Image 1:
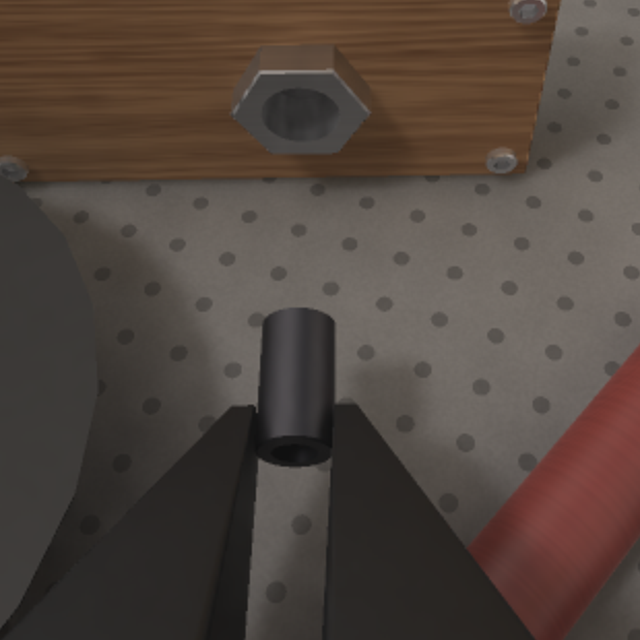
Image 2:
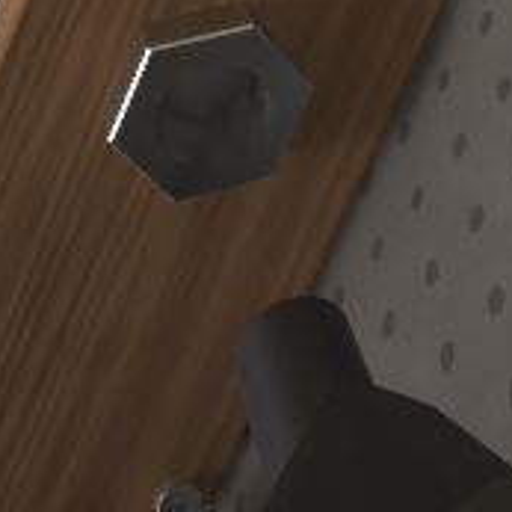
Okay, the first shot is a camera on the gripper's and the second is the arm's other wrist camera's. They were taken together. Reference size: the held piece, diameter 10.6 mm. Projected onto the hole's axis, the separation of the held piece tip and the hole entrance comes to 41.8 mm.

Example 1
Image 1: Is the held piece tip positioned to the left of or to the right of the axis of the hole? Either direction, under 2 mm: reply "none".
none
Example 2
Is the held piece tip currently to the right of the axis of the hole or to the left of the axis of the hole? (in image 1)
Right
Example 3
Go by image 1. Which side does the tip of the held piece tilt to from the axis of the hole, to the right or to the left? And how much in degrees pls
0°
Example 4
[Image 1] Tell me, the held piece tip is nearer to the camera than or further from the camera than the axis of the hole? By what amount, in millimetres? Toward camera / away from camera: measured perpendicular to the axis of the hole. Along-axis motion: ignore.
Nearer, 1 mm
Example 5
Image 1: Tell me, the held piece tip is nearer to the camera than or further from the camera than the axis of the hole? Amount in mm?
Nearer, 1 mm
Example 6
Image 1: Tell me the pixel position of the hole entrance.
(300, 115)
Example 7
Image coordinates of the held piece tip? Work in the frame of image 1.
(299, 325)
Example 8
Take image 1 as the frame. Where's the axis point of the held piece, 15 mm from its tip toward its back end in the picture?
(295, 424)
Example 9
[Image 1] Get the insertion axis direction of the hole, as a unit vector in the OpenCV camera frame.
[-0.02, -0.80, 0.60]
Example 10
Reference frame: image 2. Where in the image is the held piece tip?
(292, 347)
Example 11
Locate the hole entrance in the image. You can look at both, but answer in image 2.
(213, 116)
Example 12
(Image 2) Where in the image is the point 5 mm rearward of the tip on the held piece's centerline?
(306, 387)
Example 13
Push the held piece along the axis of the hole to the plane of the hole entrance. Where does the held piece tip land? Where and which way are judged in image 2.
(211, 105)
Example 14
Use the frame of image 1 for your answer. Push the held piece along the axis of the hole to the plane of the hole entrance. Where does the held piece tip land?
(307, 112)
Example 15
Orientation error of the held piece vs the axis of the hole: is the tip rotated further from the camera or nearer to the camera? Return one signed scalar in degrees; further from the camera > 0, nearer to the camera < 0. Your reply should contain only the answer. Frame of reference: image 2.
0
